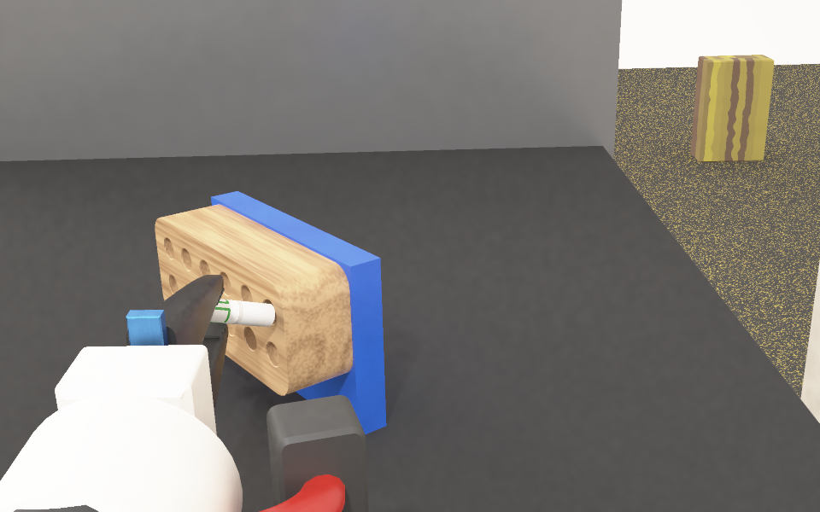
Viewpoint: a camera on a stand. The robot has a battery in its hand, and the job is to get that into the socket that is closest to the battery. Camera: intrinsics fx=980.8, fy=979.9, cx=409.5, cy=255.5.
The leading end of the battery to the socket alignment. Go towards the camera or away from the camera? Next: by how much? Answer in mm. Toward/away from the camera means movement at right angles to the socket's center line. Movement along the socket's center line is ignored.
2.8 mm away
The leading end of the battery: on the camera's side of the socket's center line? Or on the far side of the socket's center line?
camera's side
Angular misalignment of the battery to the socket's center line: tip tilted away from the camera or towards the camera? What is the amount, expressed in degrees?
9 deg away
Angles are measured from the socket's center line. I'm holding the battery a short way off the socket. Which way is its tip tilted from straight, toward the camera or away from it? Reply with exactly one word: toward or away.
away
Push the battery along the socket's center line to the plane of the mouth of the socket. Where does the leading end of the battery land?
[272, 314]
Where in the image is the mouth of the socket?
[269, 311]
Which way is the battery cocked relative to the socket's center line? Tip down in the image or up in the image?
down
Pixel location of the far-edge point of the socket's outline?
[264, 313]
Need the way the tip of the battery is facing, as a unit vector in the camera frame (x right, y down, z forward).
[0.76, 0.12, 0.64]
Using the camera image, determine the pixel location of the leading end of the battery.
[269, 315]
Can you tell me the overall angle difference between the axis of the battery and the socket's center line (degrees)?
21
